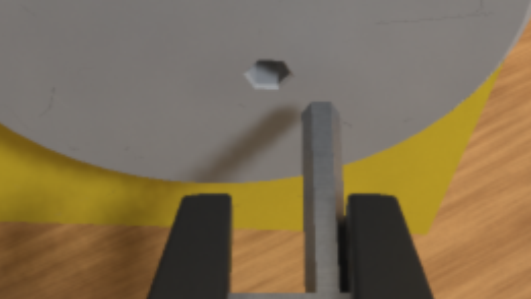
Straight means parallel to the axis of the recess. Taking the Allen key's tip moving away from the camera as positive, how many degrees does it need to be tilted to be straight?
-6.3°
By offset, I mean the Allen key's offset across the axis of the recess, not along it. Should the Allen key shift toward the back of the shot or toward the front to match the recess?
Toward the front
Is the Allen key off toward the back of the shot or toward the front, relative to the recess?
Toward the back
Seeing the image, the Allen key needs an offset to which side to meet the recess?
The left
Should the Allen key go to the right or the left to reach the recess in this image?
The left
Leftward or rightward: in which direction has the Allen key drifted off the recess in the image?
Rightward
